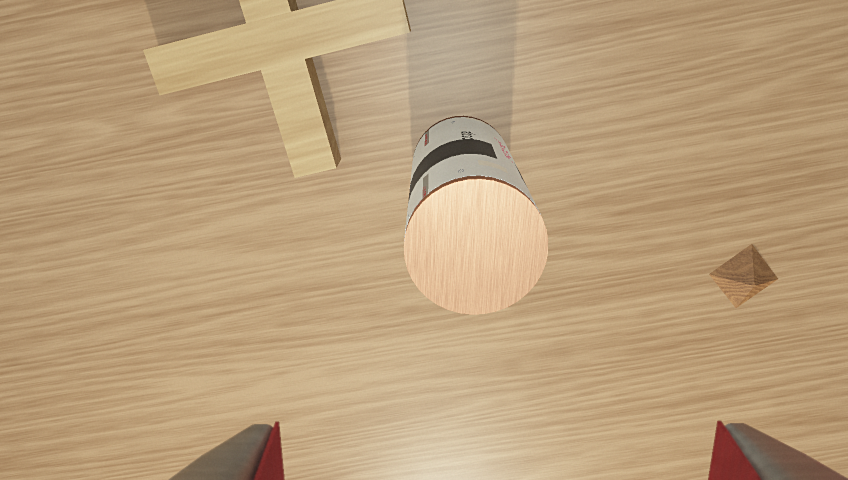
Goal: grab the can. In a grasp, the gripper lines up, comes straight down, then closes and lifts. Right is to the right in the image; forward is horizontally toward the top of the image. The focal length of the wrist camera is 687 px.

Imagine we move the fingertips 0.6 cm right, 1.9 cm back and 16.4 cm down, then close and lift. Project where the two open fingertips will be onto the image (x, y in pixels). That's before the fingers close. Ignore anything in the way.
(385, 238) and (558, 237)

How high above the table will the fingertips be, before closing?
11.5 cm

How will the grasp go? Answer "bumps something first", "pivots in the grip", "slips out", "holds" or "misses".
holds

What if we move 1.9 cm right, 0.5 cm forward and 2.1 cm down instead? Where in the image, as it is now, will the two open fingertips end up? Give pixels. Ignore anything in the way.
(406, 372) and (772, 371)

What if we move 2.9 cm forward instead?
(270, 304) and (737, 302)

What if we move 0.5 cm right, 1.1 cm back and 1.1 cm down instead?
(330, 479) and (708, 479)

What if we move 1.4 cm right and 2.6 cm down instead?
(381, 382) and (731, 381)

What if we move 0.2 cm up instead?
(281, 473) and (713, 473)
